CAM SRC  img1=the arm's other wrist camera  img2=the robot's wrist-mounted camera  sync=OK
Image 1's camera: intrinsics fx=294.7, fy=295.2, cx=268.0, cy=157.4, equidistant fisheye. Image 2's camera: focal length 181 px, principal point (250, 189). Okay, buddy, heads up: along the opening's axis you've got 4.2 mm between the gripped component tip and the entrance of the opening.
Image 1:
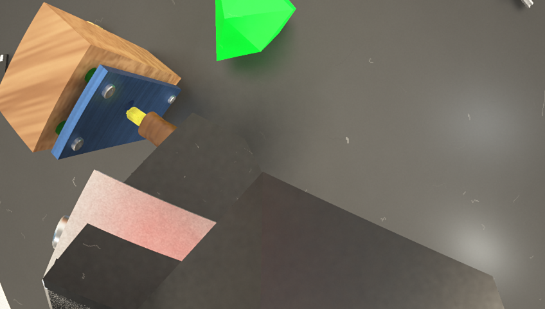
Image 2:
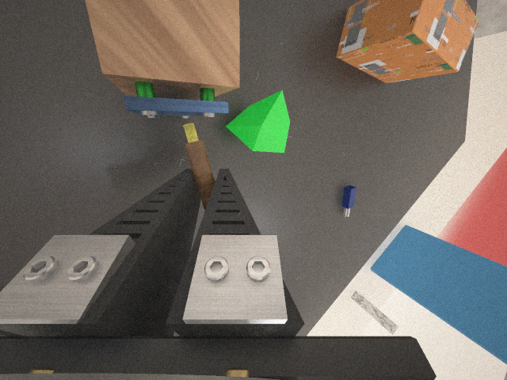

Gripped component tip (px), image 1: (131, 112)
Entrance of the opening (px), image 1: (129, 105)
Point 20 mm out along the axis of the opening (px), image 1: (171, 142)
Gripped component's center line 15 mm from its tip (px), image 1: (163, 135)
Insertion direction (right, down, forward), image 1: [-0.77, -0.63, -0.08]
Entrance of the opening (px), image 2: (185, 114)
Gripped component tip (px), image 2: (188, 124)
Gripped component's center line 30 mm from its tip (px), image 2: (208, 191)
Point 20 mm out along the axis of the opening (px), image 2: (190, 159)
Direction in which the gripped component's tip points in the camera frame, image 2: [-0.23, -0.95, -0.23]
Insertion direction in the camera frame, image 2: [0.01, -0.94, -0.35]
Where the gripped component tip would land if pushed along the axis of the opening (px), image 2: (187, 113)
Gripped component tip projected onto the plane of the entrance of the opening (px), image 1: (123, 105)
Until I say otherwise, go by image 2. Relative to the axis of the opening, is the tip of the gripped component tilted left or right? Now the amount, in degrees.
Left, 11 degrees
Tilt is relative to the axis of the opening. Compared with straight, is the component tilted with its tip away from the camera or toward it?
It's tilted with its tip away from the camera.
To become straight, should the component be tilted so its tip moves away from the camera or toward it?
It should be tilted so its tip moves toward the camera.
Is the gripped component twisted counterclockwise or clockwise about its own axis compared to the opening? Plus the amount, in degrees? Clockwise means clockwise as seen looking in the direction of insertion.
Hard to tell from this view: probably between 5 degrees clockwise and 25 degrees counterclockwise. A closer look or another angle would help.
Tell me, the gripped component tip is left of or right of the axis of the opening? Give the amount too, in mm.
Right, 0.7 mm
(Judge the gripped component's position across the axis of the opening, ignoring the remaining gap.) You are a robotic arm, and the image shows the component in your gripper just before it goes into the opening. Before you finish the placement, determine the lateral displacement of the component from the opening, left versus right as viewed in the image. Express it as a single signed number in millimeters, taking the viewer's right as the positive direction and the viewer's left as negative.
+0.7 mm
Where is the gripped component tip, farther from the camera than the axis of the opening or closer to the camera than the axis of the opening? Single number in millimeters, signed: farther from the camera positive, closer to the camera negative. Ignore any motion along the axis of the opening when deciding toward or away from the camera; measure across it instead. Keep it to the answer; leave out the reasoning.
-4.4
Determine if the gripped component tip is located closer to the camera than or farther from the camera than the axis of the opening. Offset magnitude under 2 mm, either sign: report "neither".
Closer
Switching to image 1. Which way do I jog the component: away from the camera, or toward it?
away
